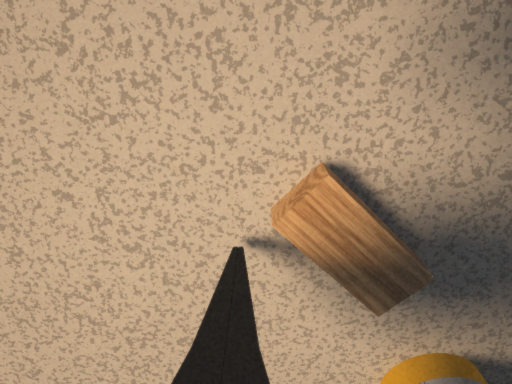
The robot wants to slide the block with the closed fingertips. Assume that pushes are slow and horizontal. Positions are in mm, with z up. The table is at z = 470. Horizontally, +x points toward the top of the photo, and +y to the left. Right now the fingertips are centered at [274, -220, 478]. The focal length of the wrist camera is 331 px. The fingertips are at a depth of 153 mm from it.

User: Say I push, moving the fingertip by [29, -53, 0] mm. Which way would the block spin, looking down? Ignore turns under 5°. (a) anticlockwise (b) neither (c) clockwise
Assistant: c

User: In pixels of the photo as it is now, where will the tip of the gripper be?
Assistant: [361, 193]

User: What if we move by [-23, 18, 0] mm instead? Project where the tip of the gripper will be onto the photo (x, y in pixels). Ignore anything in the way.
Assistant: [203, 288]
